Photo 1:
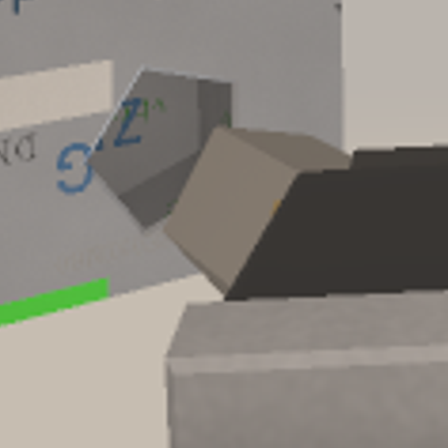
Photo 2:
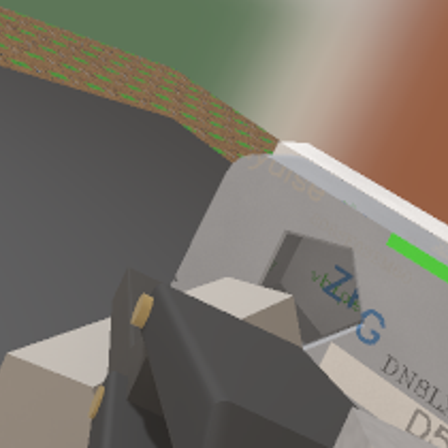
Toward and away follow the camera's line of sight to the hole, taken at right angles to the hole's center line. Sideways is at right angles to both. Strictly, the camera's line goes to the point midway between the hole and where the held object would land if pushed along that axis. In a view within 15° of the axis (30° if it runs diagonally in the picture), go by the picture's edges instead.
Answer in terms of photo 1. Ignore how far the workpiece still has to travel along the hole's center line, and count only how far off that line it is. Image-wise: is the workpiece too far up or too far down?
Too far up
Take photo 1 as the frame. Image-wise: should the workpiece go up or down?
Down
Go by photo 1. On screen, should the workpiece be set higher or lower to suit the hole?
lower
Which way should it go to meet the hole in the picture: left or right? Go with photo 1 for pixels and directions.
Right
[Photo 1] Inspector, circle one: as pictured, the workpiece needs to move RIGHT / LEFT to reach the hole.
Right
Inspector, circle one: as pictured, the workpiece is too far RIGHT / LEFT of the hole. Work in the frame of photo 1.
Left
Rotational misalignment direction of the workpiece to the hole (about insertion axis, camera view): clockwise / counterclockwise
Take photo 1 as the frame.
counterclockwise
